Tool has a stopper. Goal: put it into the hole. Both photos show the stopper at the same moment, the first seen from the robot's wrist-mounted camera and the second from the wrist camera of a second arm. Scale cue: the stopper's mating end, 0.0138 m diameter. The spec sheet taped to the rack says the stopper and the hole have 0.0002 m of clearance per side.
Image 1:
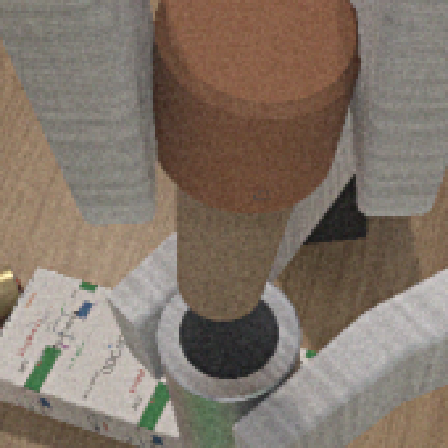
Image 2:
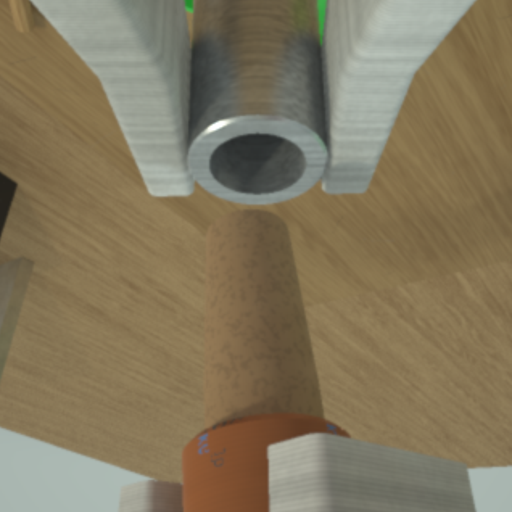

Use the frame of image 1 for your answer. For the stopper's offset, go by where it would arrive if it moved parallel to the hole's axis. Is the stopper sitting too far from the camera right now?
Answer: Yes
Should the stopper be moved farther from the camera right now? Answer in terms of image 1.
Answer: No
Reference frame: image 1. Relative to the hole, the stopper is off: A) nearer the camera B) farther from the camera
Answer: B
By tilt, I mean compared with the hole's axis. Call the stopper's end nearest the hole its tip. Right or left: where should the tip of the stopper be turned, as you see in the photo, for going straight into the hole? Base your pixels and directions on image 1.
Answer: right
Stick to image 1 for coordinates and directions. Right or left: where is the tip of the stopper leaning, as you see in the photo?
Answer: left
